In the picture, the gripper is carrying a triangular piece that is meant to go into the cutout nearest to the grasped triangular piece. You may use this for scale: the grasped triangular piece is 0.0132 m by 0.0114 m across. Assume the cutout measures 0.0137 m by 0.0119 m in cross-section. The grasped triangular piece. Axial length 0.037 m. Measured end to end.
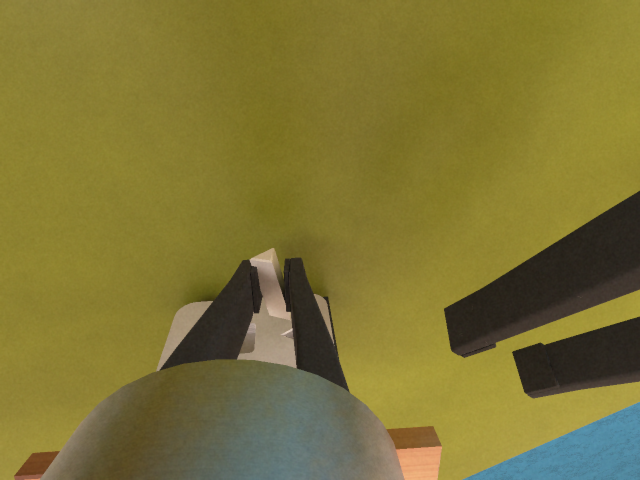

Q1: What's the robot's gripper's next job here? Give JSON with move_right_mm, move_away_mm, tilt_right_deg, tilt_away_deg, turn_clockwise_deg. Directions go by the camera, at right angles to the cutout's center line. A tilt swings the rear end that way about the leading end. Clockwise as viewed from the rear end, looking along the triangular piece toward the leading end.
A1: {"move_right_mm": 6.2, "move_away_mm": 1.2, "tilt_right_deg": 10, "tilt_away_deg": -5, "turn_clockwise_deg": -2}
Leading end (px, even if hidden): (284, 313)
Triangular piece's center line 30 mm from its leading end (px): (268, 267)
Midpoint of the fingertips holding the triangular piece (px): (273, 278)
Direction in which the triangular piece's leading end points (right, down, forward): [0.19, 0.85, 0.50]
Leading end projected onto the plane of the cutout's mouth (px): (286, 336)
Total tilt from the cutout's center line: 11°
